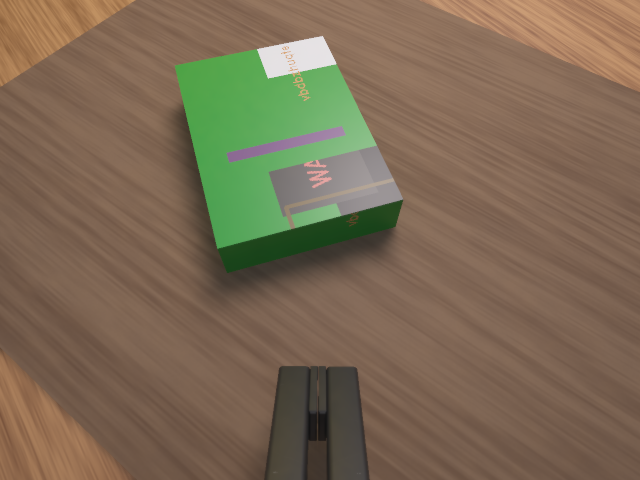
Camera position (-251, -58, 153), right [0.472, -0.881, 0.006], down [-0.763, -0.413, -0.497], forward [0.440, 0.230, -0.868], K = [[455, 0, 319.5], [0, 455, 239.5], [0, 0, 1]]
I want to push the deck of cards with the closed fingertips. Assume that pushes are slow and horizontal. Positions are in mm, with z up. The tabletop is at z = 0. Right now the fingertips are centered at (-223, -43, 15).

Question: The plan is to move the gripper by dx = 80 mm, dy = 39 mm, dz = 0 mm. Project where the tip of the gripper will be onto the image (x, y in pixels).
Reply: (327, 150)

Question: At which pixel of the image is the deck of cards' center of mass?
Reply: (279, 142)

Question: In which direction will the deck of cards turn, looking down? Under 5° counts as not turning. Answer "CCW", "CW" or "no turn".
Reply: CCW
